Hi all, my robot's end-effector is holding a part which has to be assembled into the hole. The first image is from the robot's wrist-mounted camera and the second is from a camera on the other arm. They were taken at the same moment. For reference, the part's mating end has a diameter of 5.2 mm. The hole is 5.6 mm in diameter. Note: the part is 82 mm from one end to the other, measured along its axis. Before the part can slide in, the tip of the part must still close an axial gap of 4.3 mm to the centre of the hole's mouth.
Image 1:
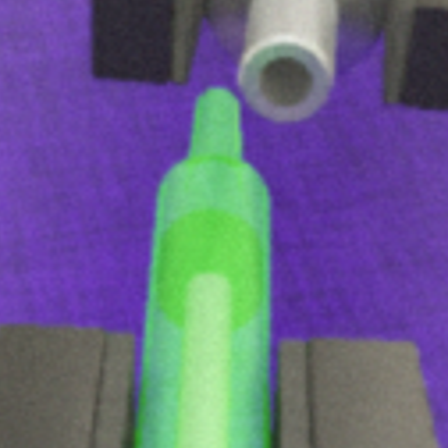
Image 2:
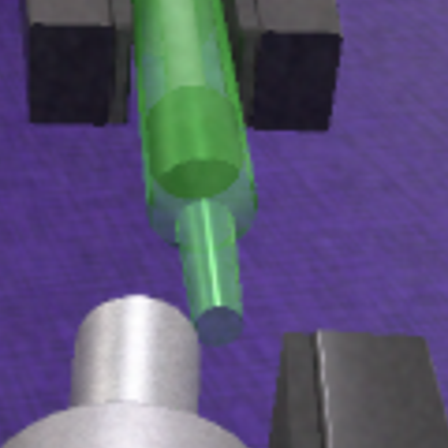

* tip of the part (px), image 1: (217, 107)
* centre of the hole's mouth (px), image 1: (285, 82)
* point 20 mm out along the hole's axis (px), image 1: (272, 184)
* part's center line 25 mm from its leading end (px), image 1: (211, 246)
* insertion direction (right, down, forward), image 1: [0.09, -0.67, 0.74]
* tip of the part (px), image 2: (218, 326)
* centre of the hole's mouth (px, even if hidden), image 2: (137, 343)
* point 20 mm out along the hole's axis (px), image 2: (144, 204)
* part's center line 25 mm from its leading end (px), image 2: (196, 164)
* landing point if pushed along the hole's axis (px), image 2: (218, 359)
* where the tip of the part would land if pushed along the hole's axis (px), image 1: (221, 87)

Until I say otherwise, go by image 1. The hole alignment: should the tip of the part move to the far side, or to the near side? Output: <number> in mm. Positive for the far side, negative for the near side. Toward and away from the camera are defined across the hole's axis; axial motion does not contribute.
-1.7

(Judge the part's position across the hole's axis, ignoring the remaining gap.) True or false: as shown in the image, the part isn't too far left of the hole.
False

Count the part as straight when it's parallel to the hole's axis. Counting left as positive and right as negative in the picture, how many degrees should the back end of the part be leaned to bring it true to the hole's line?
4°
